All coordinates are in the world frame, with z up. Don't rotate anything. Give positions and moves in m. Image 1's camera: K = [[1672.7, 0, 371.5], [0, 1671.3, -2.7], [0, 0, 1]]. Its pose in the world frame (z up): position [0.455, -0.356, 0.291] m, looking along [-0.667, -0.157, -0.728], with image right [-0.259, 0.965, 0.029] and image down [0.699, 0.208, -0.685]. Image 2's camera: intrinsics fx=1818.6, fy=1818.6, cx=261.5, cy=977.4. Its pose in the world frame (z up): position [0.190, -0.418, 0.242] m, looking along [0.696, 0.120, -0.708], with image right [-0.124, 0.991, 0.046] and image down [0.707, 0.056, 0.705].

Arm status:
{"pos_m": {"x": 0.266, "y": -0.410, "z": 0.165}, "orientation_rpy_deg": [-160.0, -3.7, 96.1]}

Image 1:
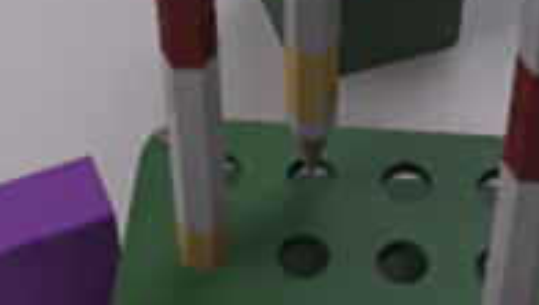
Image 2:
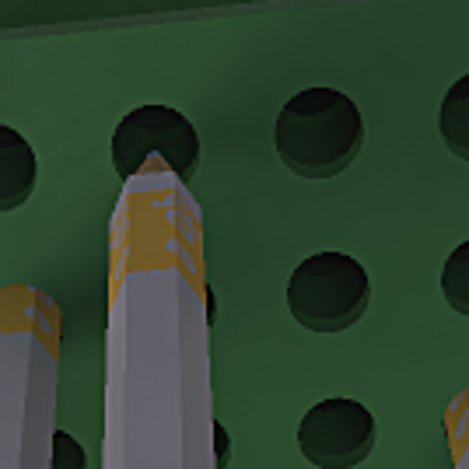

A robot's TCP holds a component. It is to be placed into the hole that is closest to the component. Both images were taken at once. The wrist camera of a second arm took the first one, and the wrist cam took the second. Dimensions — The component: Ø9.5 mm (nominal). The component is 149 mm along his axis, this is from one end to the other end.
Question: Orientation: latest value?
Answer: [-160.0, -3.7, 96.1]
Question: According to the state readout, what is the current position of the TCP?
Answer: {"x": 0.266, "y": -0.410, "z": 0.165}
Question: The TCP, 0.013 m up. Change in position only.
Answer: {"x": 0.000, "y": 0.000, "z": 0.013}
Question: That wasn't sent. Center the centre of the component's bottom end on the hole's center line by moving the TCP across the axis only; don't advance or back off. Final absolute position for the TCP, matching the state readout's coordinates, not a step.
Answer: {"x": 0.266, "y": -0.410, "z": 0.165}
